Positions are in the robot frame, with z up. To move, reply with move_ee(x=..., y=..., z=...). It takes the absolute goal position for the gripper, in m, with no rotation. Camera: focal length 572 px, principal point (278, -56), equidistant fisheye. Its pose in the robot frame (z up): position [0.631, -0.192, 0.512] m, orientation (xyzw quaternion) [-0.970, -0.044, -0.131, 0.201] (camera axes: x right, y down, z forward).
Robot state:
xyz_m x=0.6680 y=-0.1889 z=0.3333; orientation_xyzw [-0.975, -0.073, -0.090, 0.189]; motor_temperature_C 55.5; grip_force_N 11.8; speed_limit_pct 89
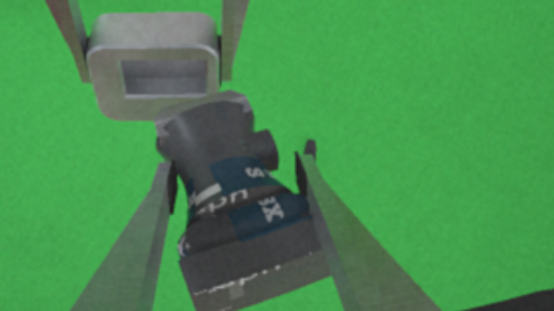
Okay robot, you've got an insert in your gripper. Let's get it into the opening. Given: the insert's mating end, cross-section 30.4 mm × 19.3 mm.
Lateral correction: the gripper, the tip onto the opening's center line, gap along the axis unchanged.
move_ee(x=0.6576, y=-0.1946, z=0.3240)
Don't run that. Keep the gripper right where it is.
move_ee(x=0.6680, y=-0.1889, z=0.3333)
